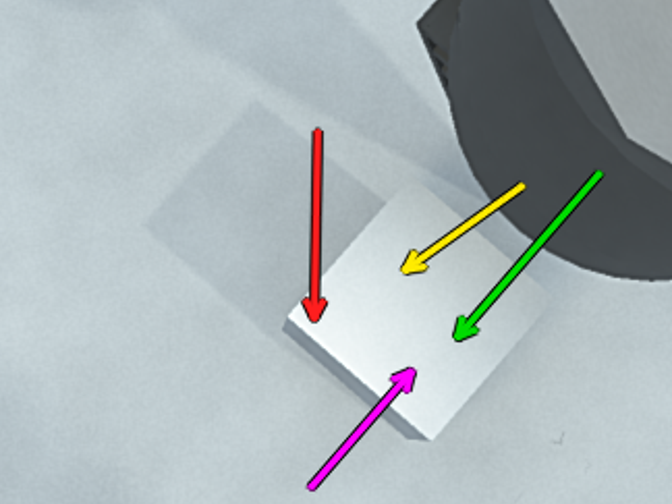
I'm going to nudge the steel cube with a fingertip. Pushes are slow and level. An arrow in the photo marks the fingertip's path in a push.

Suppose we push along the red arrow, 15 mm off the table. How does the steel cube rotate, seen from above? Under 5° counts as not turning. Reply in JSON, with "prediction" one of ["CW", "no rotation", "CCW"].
{"prediction": "CCW"}
